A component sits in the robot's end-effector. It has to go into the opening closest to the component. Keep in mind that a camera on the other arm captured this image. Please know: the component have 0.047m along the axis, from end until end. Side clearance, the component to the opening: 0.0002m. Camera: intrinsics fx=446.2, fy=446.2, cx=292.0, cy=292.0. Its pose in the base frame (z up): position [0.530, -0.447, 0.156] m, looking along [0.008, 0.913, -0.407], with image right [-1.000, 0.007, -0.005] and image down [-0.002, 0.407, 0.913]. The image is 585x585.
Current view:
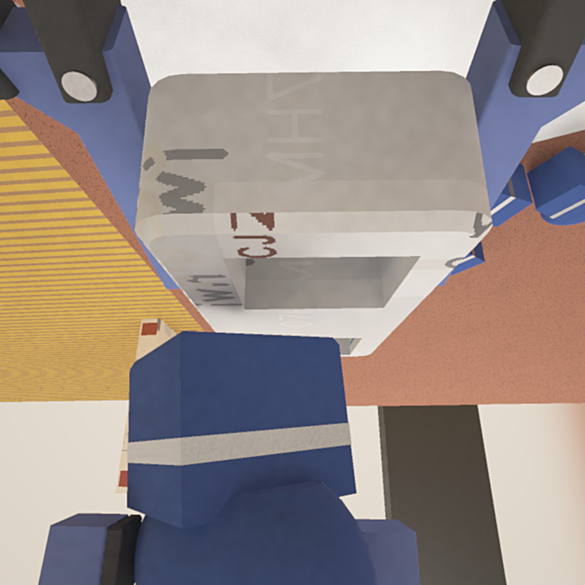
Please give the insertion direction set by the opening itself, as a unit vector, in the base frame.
[0.01, -0.12, -0.99]
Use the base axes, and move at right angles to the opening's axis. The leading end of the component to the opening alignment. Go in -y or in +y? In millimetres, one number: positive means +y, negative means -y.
-6.0
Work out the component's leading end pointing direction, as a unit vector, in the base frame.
[0.09, -0.12, -0.99]
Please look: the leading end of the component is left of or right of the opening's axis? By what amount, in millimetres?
left, 16.1 mm
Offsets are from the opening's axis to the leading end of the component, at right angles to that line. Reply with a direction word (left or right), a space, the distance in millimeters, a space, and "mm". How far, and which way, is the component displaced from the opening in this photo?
left 16.1 mm
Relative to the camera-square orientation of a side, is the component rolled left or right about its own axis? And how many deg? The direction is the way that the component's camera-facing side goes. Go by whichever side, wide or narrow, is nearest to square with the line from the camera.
right, 25 degrees
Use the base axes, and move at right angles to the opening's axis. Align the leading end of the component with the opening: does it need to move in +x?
no
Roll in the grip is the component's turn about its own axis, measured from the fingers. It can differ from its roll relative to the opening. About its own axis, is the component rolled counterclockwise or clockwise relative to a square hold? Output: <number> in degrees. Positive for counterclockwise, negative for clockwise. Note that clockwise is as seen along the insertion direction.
-30
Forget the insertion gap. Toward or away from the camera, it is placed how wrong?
Too far away from the camera
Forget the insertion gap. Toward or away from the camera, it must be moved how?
Toward the camera
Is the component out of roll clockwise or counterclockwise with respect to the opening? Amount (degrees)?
clockwise, 33 degrees
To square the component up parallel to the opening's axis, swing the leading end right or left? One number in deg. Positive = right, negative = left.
+4
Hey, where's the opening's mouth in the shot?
(317, 287)
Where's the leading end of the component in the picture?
(229, 350)
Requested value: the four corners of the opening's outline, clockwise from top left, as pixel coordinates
(222, 258), (421, 256), (383, 308), (244, 309)
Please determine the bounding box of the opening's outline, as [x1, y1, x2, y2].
[222, 256, 421, 309]
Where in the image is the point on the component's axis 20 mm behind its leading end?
(234, 463)
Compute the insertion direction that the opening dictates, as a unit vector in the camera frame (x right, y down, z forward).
[-0.01, -0.96, 0.30]
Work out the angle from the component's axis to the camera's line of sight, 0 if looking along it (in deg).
80 degrees
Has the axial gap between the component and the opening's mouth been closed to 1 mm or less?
no
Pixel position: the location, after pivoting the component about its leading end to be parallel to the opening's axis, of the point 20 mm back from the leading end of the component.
(225, 464)
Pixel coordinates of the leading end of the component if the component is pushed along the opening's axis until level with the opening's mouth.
(231, 297)
